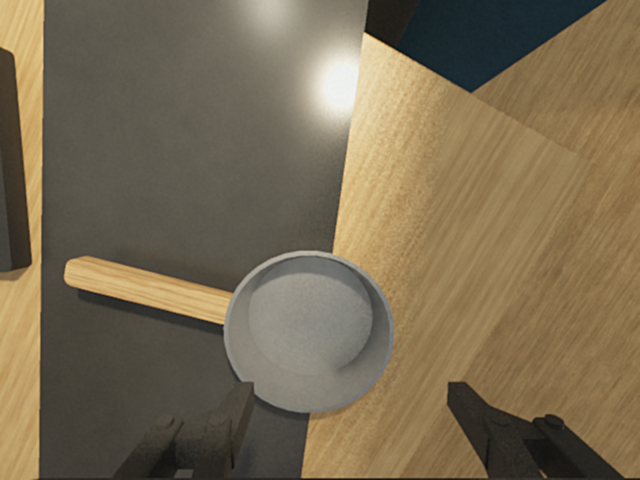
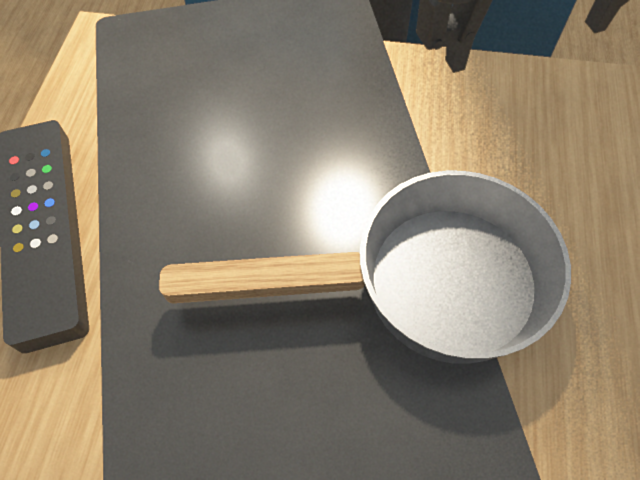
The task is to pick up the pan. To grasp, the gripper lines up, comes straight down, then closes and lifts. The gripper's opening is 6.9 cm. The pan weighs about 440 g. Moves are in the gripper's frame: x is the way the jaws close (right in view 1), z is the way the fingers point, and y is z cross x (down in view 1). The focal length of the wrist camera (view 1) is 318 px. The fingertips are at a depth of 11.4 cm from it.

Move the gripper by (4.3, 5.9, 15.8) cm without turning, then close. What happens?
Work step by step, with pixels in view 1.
Open fingertips: (343, 344) and (422, 343)
Their height above the table: 2.0 cm
Way in: clear.
The fingers overlap it by 2.1 cm from their tips.
Width at the pads: 1.0 cm
Once gripped, the pads press on it about 15° from head-on.
Weight: about 440 g
Center of mass: (297, 318), 7.6 cm horizontally from the middle of where it's gripped
That's more twist than the pads can resist.
Answer: It swings in the fingers, since they grip too far from its center of mass.
